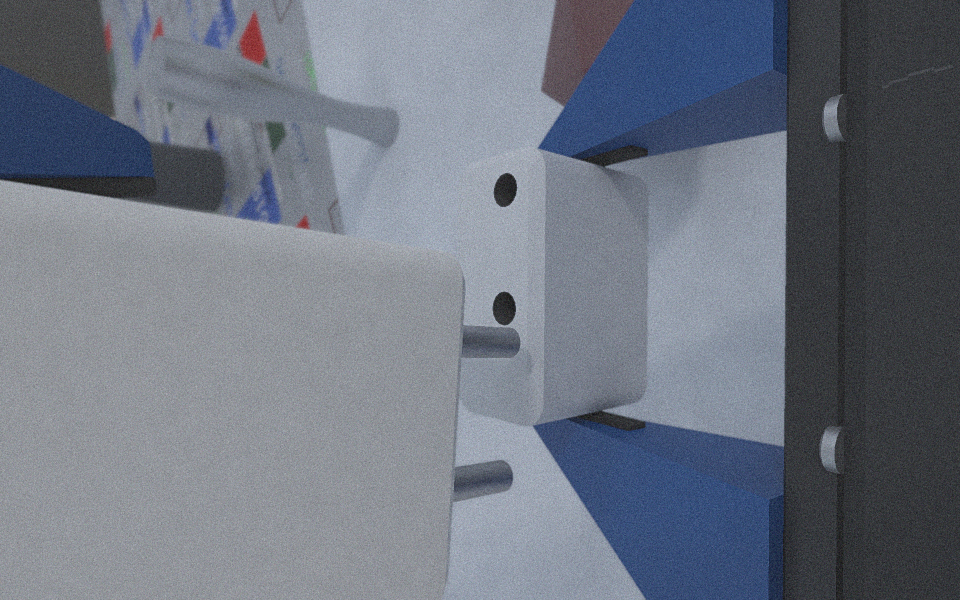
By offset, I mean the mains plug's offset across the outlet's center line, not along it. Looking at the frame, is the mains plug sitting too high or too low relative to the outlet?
Too low

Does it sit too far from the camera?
No.

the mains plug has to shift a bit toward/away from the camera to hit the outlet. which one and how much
away, 4.8 mm

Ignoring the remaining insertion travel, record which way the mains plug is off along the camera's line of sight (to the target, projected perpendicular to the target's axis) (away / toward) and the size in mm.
Toward, 4.8 mm

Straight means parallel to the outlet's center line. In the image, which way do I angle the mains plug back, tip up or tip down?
Tip up

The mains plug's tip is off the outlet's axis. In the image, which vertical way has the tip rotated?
Down
